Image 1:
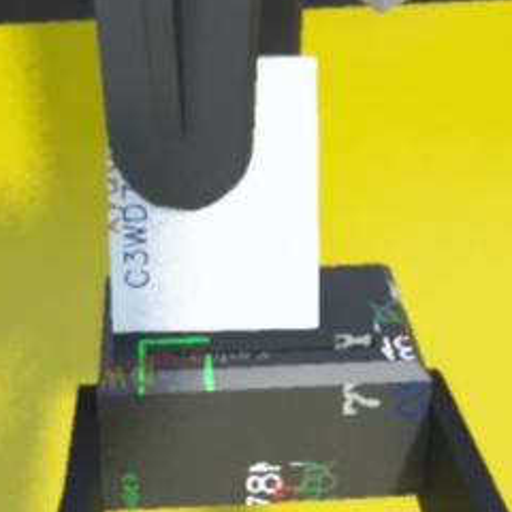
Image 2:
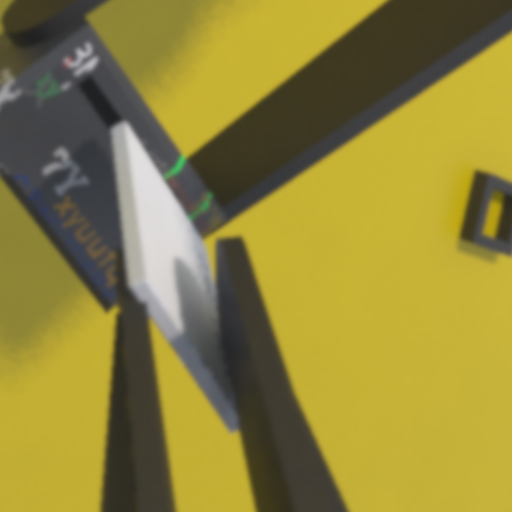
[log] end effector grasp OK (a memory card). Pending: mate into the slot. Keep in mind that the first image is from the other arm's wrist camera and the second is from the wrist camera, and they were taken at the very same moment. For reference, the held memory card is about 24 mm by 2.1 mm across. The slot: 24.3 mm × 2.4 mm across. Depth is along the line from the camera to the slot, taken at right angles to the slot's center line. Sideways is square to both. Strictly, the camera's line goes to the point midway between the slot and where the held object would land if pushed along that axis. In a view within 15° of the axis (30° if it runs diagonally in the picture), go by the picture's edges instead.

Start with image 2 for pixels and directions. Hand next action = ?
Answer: Tilt the memory card's tail end 14° right, pivoting on its leading end. Roll it 3° counterclockwise, as seen from its tail end. Shift the memory card 6.9 mm toward the camera. Then guide it straight in.

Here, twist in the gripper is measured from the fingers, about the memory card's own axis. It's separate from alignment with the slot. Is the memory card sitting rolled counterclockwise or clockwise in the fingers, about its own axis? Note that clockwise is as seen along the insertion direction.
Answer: counterclockwise
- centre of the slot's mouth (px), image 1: (273, 345)
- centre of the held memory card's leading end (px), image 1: (215, 326)
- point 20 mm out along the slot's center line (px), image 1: (275, 199)
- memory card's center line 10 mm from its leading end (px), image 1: (213, 245)
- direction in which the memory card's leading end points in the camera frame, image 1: [0.02, 0.99, 0.11]
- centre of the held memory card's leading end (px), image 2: (159, 188)
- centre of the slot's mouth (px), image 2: (129, 143)
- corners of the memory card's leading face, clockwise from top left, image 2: (111, 127), (124, 120), (205, 245), (192, 252)
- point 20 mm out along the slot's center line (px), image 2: (174, 211)
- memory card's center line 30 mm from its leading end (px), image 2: (187, 345)
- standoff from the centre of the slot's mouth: 2.9 mm
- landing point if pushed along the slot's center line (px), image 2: (153, 179)
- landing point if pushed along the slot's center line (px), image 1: (215, 346)

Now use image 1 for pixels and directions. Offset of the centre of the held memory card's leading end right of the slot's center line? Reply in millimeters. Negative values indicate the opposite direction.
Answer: -6.8

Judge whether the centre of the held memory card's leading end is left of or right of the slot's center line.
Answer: left

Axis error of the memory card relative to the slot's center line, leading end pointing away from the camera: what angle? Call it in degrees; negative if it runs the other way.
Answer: -14

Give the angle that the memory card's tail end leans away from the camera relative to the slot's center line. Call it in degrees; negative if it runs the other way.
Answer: 14
